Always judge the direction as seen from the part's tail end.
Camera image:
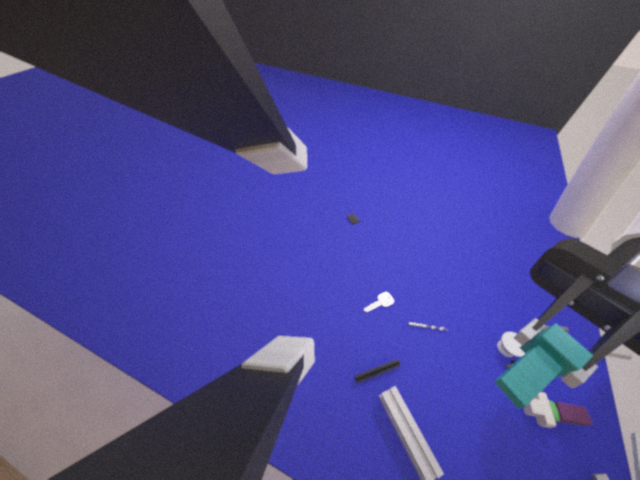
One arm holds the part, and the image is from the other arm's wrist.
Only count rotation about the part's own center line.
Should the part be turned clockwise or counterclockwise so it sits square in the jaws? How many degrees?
clockwise, 7°

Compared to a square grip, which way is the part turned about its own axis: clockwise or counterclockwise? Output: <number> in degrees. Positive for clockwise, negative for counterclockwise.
-7
